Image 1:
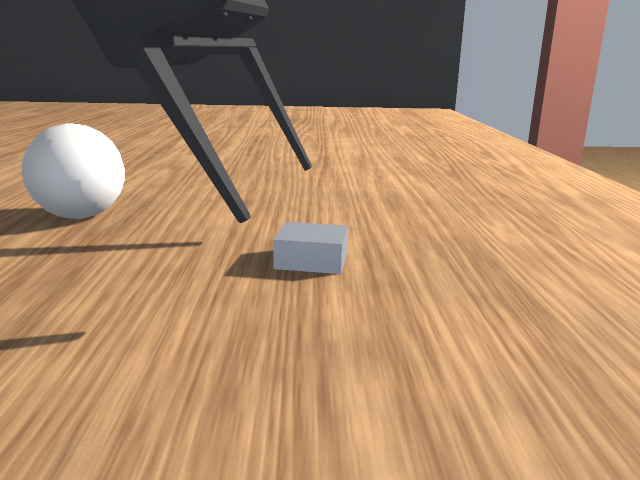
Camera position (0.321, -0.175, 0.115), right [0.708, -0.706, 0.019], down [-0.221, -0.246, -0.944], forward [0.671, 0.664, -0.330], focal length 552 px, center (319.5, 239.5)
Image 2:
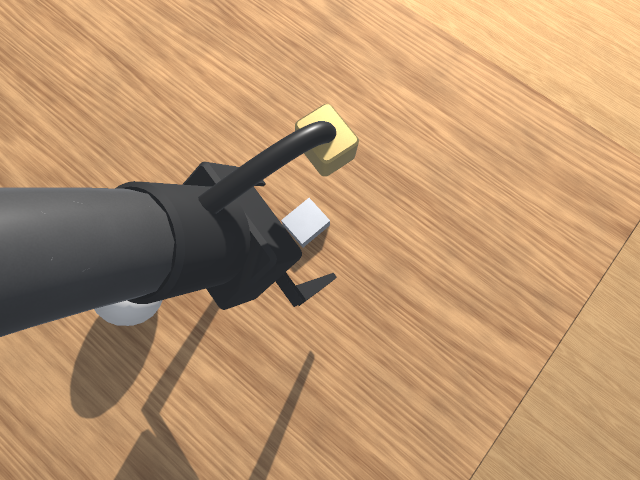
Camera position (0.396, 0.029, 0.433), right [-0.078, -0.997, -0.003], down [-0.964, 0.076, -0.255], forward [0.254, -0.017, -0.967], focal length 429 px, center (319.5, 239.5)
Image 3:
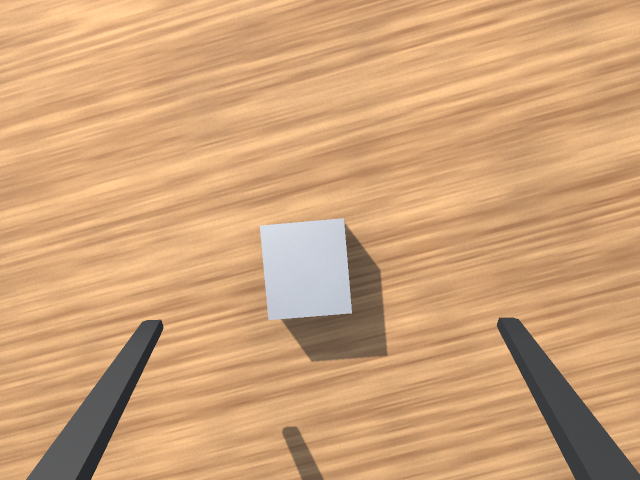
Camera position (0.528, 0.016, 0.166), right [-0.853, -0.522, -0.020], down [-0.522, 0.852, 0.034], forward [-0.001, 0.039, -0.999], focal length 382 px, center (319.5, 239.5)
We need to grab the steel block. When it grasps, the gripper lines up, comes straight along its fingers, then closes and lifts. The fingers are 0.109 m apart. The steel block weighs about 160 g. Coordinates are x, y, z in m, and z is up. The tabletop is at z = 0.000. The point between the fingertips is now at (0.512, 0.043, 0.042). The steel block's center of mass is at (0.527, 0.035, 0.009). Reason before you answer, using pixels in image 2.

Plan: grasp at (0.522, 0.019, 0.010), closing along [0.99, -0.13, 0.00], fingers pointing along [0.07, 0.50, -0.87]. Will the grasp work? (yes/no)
Open fingertips: (318, 278) and (324, 176)
Their height above the table: 0.010 m
Way in: clear.
The fingers overlap it by 0.009 m from their tips.
They meet a corner or a slope.
That's too steep for friction to hold.
Answer: no
